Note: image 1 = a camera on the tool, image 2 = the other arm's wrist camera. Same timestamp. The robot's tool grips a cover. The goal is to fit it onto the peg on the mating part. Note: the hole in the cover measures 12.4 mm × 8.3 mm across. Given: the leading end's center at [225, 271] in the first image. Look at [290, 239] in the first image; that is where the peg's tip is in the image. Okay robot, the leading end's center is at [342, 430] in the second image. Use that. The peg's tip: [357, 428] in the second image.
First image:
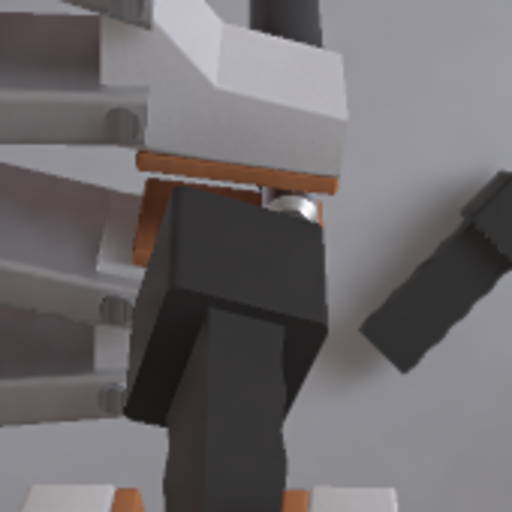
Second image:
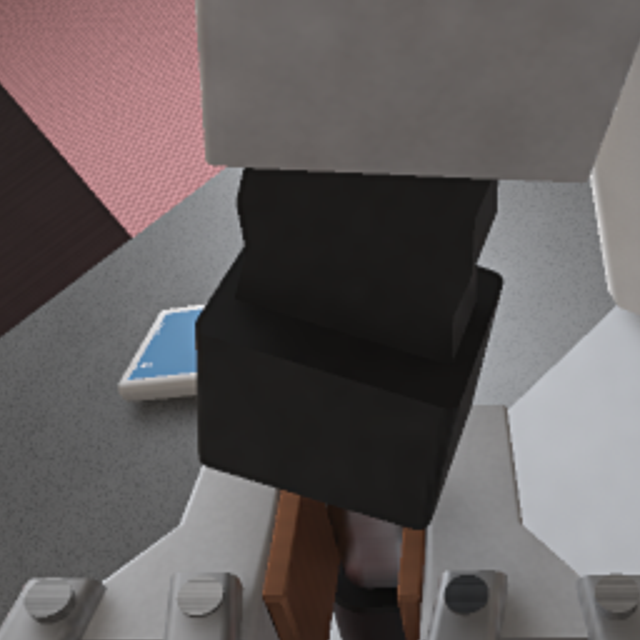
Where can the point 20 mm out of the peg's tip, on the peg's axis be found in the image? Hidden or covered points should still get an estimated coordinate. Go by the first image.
[292, 316]
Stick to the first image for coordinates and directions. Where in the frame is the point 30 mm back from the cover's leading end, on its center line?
[222, 450]
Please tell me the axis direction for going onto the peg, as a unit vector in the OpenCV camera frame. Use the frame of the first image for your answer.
[-0.11, -0.63, 0.77]
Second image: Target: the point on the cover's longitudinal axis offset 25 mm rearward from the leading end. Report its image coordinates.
[367, 238]
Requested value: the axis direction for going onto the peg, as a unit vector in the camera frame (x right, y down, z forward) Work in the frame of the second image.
[-0.01, 0.63, 0.78]
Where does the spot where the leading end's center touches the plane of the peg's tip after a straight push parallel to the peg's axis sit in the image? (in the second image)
[355, 486]
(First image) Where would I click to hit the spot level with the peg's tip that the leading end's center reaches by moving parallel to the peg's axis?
[227, 236]
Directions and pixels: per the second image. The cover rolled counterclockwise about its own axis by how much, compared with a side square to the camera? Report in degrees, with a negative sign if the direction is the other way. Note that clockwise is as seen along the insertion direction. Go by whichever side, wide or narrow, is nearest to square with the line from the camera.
-13
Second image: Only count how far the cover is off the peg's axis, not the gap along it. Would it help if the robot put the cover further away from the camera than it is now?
Yes
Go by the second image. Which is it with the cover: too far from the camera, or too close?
Too close to the camera, 8.1 mm.
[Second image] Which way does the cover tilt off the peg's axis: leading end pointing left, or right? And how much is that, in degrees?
left, 13°
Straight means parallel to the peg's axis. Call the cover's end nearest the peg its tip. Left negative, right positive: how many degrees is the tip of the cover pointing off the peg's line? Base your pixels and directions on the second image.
-13°
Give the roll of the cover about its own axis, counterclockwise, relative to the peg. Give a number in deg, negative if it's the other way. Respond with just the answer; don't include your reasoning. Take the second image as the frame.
-15
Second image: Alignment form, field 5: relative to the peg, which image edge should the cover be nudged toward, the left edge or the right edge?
Right edge
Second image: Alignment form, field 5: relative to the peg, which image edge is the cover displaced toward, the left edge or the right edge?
Left edge
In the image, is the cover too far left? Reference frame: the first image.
Yes
